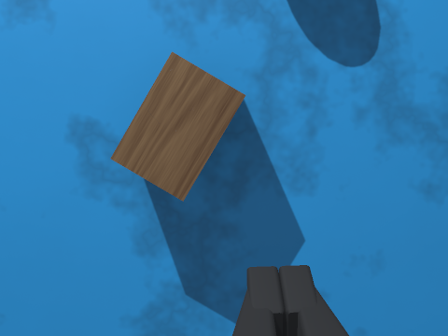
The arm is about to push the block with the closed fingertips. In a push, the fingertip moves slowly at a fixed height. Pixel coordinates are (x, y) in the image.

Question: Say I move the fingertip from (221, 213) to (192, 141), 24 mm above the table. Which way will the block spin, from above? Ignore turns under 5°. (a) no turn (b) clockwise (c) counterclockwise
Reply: b
